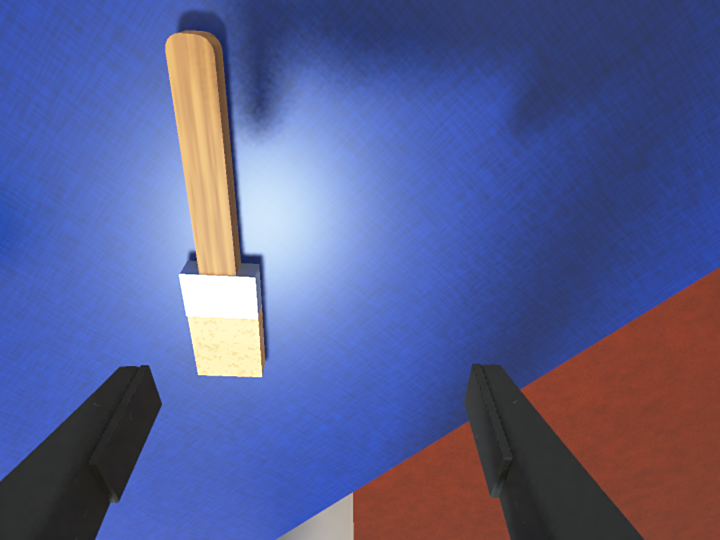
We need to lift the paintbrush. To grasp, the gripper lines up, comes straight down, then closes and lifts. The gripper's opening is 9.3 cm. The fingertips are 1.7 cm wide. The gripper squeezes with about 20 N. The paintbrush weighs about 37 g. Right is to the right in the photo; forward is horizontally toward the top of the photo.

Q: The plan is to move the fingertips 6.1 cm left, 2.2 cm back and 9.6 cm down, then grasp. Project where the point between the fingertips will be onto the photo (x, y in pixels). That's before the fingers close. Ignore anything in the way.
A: [207, 271]

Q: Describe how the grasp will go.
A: It's held firmly, and lifts cleanly.
